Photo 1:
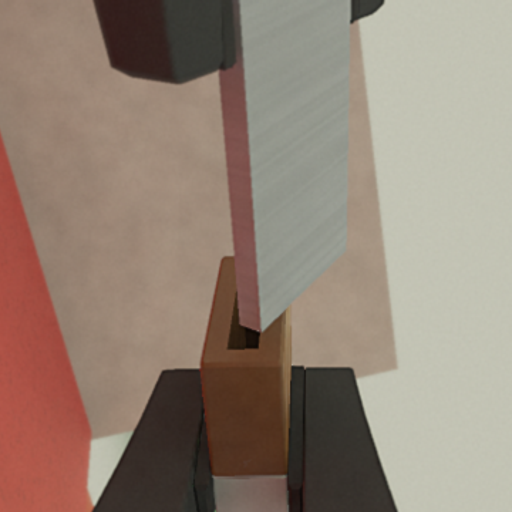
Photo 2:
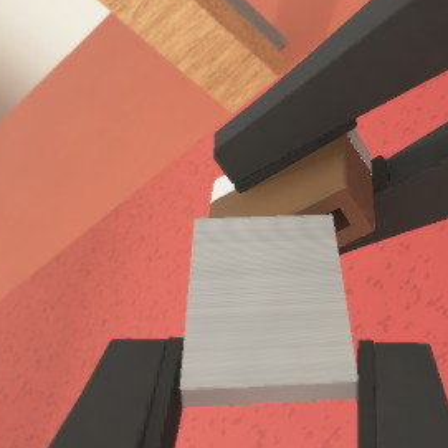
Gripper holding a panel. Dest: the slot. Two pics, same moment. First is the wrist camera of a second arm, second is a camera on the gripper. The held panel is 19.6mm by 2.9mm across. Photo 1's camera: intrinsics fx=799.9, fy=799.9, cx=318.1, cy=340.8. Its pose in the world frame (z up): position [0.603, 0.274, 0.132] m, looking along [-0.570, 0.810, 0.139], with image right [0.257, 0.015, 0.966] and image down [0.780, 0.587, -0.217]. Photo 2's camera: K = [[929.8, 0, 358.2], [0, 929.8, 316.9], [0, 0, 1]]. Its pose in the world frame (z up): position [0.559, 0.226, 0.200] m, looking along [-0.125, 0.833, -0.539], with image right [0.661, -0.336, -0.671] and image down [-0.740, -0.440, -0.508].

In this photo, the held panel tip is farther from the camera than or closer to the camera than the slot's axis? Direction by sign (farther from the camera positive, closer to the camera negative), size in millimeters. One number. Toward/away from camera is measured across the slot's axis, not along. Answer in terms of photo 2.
-4.7
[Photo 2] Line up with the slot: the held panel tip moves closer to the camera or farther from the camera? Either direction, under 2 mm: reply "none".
farther
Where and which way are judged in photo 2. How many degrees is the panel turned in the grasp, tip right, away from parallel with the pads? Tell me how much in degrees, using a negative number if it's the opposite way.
-5
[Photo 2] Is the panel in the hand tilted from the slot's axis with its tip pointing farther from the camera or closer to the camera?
farther
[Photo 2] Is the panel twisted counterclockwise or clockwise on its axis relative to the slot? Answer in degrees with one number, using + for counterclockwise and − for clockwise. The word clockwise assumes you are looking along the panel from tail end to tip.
-31
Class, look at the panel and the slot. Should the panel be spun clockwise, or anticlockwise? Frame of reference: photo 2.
anticlockwise
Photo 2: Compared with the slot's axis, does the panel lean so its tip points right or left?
left
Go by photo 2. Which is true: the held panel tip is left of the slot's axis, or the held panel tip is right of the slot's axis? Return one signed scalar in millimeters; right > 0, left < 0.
-3.5
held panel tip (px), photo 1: [296, 286]
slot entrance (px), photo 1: [248, 303]
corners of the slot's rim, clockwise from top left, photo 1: [240, 264], [267, 263], [258, 349], [226, 349]
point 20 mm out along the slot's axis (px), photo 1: [237, 141]
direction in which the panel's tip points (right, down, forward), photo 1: [0.01, 0.78, 0.62]
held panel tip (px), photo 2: [264, 224]
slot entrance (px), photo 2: [286, 245]
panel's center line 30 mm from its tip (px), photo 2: [268, 351]
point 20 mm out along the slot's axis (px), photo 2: [280, 329]
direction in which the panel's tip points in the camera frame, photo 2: [-0.10, -0.58, 0.81]
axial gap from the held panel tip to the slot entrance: 2.2 mm
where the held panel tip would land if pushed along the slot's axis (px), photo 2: [265, 216]
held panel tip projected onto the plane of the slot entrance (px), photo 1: [297, 302]
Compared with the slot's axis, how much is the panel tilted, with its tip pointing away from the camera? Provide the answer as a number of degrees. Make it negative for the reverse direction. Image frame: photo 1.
5
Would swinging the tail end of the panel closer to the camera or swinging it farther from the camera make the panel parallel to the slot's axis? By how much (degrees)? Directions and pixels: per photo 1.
farther, 5°
